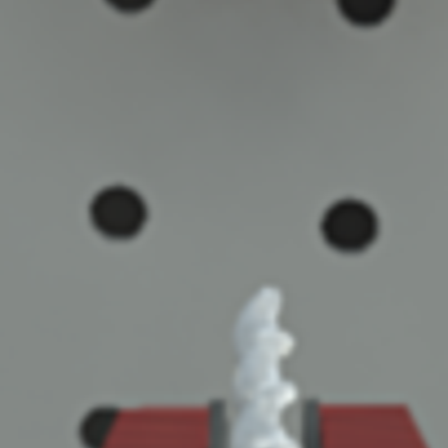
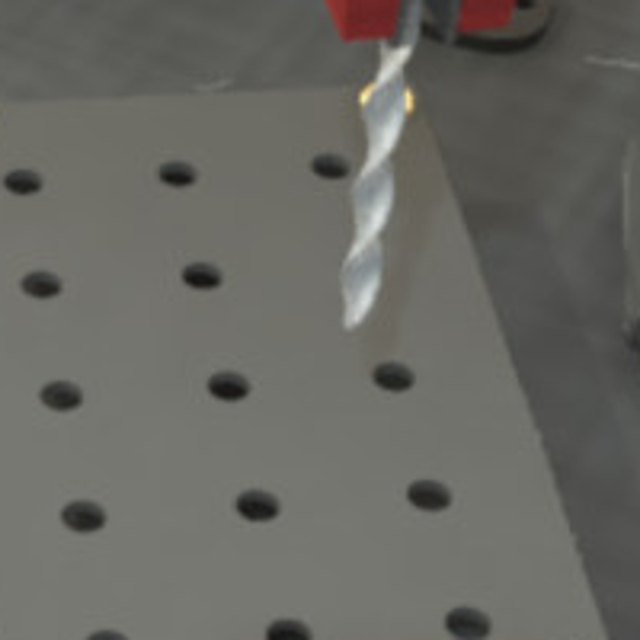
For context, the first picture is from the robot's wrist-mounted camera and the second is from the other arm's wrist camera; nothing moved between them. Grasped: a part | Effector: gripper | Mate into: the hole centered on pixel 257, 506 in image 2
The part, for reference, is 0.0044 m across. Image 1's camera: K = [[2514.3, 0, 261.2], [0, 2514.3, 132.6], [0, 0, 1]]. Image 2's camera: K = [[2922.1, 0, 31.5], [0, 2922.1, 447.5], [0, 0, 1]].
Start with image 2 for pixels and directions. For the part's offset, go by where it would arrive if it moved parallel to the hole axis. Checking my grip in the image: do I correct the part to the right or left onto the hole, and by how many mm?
Left, 7.8 mm
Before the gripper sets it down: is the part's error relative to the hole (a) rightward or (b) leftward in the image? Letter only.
a
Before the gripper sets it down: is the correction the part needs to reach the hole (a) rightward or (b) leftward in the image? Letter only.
b
